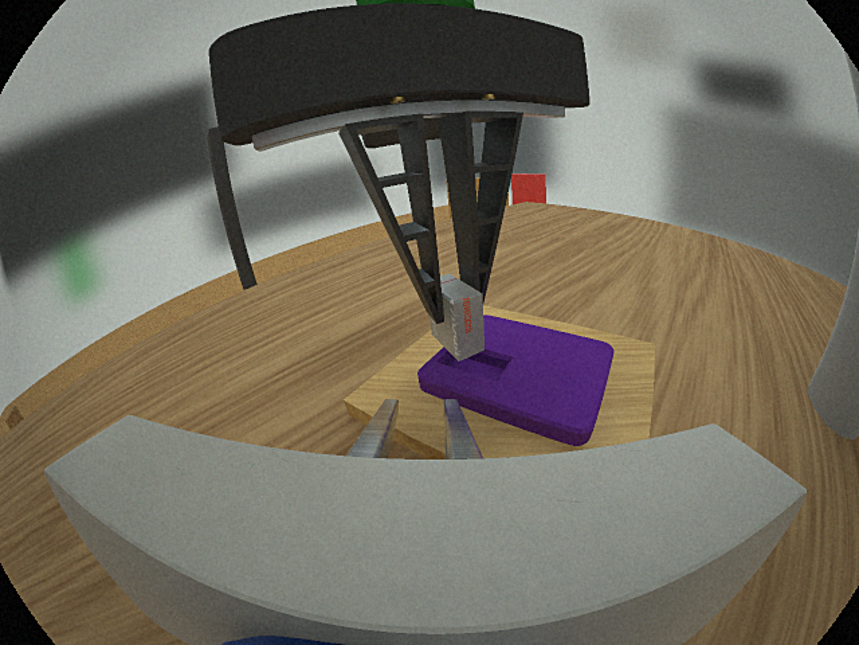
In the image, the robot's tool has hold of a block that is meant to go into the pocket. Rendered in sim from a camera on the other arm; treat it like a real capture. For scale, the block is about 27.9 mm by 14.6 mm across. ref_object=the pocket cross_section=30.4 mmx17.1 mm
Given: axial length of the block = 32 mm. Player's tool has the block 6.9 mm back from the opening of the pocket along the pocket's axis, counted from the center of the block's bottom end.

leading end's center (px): (457, 343)
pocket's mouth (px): (475, 359)
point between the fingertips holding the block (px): (454, 310)
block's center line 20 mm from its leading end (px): (453, 309)
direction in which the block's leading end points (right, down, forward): [0.12, 0.83, 0.55]
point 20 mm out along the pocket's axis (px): (474, 325)
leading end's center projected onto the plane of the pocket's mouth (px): (458, 354)

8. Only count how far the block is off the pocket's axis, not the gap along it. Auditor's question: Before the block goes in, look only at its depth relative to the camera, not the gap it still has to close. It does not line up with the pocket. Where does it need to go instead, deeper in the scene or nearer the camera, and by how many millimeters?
Nearer the camera, 5.7 mm

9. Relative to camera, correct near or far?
Near

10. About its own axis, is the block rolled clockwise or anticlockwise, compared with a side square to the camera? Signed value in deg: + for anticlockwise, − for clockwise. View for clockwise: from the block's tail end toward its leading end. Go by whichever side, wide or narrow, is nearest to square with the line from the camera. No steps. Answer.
28

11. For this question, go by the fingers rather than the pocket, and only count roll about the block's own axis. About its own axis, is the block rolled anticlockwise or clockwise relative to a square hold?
anticlockwise

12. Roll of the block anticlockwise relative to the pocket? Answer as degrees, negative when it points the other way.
-28

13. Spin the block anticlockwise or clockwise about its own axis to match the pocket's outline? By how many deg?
anticlockwise, 28 deg

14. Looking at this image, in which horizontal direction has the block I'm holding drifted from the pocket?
To the left.

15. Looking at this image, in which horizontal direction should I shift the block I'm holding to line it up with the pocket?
To the right.

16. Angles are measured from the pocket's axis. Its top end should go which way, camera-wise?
Away from the camera.

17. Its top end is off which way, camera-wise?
Toward the camera.
